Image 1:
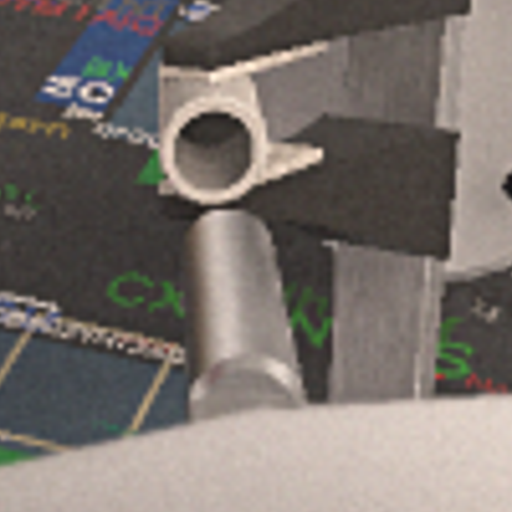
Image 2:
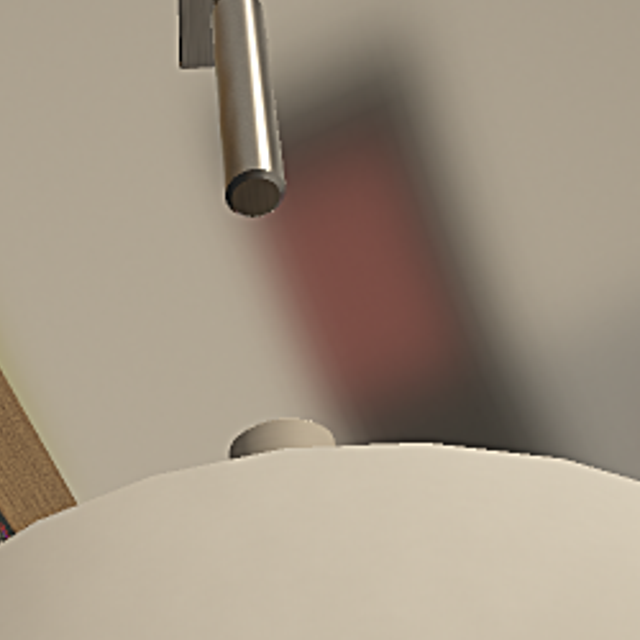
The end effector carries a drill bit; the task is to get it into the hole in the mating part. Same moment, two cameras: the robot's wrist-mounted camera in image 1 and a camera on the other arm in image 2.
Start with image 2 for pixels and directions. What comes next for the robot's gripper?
It's lined up and straight, so push it straight in.
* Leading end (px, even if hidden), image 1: [226, 251]
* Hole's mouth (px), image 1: [213, 151]
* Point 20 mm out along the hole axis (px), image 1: [218, 189]
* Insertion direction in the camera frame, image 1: [0.08, -0.46, 0.88]
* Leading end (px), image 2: [255, 198]
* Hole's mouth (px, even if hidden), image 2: [281, 447]
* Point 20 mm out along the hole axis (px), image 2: [269, 329]
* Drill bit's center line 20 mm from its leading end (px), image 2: [247, 113]
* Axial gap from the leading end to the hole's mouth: 46.4 mm
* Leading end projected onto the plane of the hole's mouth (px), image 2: [281, 447]
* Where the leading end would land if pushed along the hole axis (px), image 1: [213, 151]
